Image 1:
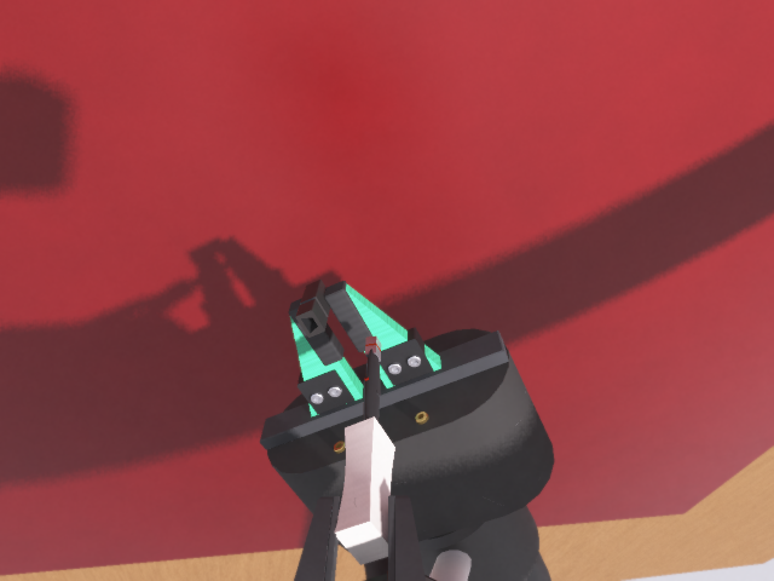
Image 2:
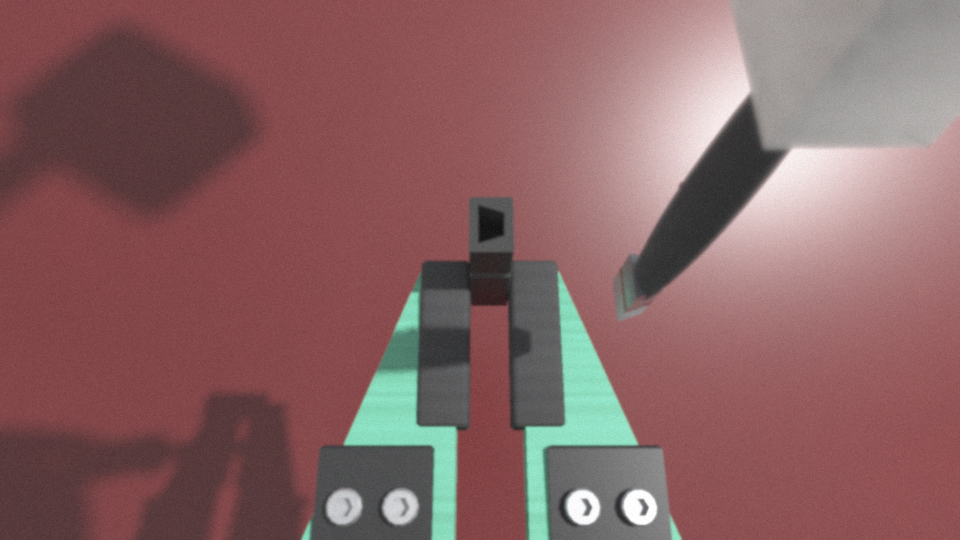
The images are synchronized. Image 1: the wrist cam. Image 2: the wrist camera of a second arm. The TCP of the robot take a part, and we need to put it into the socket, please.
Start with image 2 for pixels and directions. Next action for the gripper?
Tilt the part's rear end 2.0 deg farther from the camera, pivoting on its leading end. Shift the part 2.06 cm left and 0.72 cm farther from the camera. Then guide it straight in.
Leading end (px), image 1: (374, 341)
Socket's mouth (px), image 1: (310, 324)
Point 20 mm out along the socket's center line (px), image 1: (300, 358)
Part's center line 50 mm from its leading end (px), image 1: (369, 454)
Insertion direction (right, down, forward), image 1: [0.03, -0.48, 0.88]
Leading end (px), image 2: (626, 301)
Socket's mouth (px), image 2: (491, 223)
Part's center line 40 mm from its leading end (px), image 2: (782, 104)
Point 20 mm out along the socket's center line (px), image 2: (494, 138)
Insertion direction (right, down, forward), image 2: [0.00, 0.40, 0.92]
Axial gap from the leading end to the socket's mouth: 0.33 cm
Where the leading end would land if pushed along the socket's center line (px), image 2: (620, 310)
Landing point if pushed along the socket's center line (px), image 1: (375, 335)
